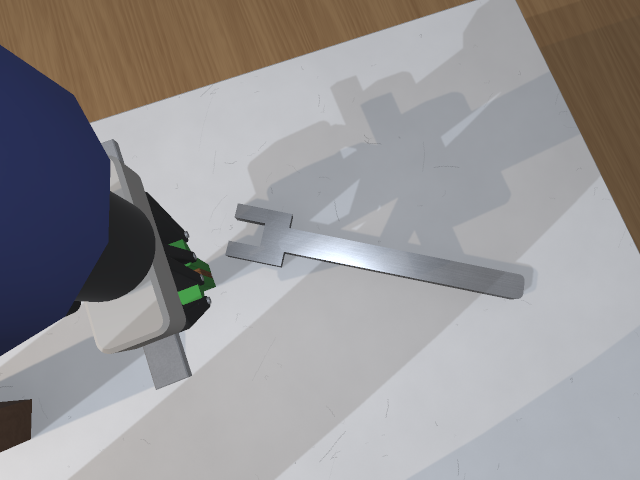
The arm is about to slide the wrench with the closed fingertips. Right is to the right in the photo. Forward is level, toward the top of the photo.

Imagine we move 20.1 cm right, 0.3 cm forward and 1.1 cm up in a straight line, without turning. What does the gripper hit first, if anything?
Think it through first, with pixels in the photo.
Path of the gripper's tip: (202, 278) to (481, 273)
Height above the table: 0.4 cm to 1.5 cm
After 4.0 cm, a finger hits the wrench at (261, 262).
Answer: The wrench
